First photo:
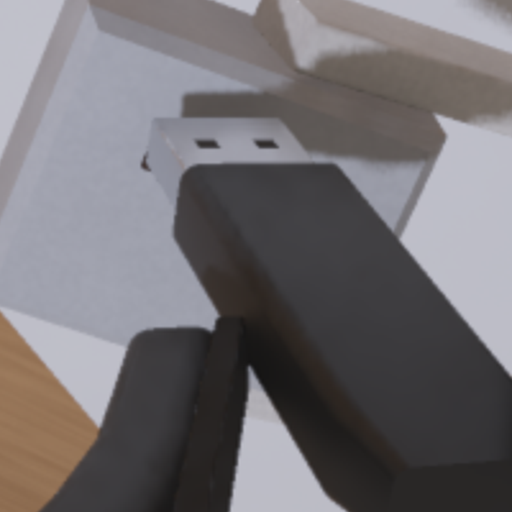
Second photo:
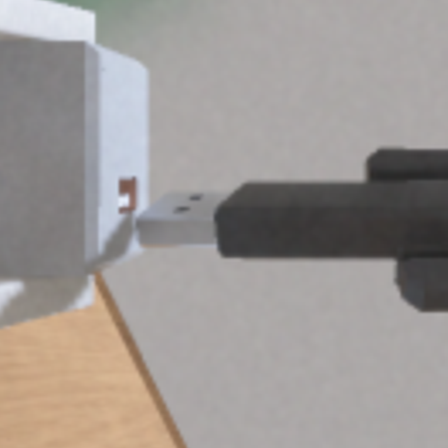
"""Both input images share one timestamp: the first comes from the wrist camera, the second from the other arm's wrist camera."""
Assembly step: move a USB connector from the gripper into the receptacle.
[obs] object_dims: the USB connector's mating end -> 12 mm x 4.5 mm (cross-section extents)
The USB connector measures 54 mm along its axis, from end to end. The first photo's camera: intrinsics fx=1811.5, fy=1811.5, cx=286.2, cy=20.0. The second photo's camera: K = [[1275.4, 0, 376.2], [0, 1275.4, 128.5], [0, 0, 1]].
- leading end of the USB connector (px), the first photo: [213, 139]
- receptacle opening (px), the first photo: [212, 166]
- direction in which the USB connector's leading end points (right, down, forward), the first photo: [-0.33, -0.37, 0.87]
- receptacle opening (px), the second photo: [128, 194]
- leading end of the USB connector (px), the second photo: [153, 218]
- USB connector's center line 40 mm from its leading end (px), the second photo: [427, 219]
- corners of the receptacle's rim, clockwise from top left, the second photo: [119, 178], [136, 176], [136, 210], [118, 214]
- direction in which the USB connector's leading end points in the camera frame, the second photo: [-0.97, 0.01, 0.24]
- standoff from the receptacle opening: 3.3 mm
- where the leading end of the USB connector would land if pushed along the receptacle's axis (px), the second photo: [130, 218]
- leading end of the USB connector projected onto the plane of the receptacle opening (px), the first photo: [209, 127]

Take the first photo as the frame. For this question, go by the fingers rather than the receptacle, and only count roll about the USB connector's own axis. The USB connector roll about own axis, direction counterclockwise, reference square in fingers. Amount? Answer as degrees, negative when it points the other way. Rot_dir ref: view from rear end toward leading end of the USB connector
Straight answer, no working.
-14

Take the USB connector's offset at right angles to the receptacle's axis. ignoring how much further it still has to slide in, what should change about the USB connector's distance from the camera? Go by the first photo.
make it farther

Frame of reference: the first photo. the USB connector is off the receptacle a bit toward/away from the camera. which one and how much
toward, 3.8 mm

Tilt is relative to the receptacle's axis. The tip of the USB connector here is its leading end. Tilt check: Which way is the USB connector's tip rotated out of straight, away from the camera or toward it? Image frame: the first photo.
The tip is rotated 8° toward the camera.

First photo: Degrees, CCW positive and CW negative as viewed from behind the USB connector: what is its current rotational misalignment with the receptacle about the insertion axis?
16°

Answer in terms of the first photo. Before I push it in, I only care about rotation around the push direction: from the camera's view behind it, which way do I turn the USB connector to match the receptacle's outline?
Clockwise
